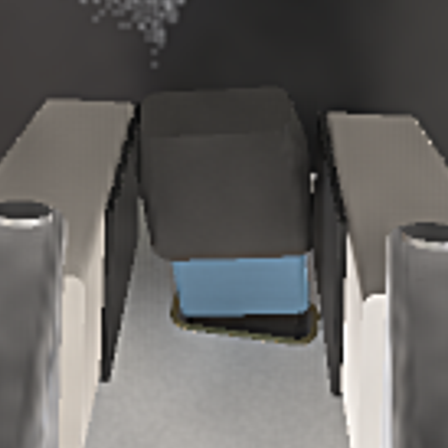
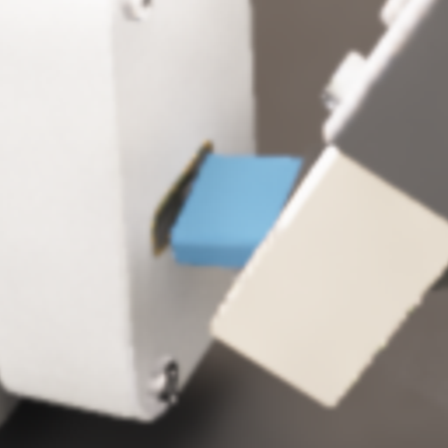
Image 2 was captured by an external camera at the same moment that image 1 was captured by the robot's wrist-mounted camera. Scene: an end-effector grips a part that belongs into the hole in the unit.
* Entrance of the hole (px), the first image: (244,314)
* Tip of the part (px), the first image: (245,299)
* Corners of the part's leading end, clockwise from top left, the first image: (182,284), (309,280), (310,314), (180,318)
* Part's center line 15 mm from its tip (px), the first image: (229,205)
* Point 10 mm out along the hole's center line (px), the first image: (244,245)
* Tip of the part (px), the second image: (192,208)
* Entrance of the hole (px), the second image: (183,197)
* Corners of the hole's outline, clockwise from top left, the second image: (209,141), (211,179), (155,255), (153,216)
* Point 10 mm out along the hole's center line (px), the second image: (277,216)
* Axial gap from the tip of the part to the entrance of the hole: 0.9 mm
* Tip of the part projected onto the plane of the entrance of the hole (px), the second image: (184,206)
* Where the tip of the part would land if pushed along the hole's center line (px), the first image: (245,305)

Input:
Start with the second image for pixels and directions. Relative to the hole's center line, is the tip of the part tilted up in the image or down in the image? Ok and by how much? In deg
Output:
7.8° down

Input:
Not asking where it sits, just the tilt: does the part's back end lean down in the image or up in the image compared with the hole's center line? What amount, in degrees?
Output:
7.8° up

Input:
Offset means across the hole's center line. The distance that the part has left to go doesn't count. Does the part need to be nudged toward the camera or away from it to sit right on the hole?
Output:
Toward it

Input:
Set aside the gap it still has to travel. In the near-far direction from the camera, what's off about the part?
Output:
It's too far from the camera.

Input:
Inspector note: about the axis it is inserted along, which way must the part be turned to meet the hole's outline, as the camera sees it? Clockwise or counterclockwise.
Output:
clockwise

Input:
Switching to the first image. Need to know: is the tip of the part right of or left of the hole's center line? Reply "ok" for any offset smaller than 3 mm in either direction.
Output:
ok
